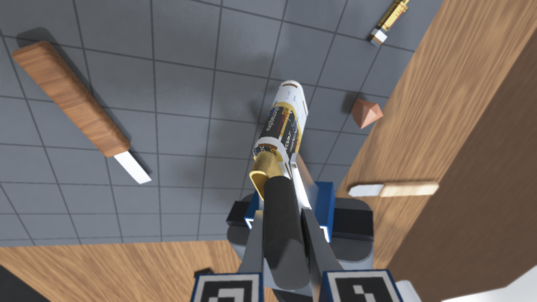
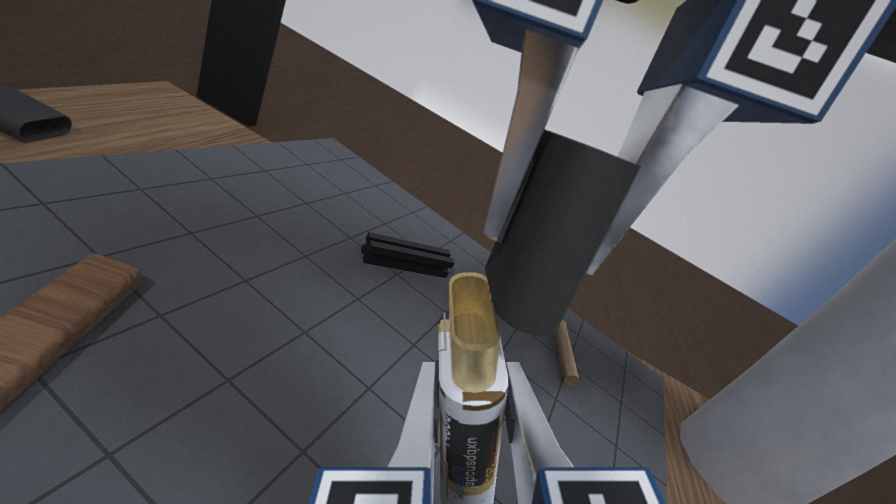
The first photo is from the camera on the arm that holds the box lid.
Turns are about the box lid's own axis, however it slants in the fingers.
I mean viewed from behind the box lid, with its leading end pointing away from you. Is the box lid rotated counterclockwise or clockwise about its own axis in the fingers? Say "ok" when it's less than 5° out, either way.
counterclockwise
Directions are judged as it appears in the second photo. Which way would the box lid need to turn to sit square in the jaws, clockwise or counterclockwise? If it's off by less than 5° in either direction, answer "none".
clockwise
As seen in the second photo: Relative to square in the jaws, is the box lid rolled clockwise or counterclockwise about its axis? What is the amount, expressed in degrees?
12° counterclockwise
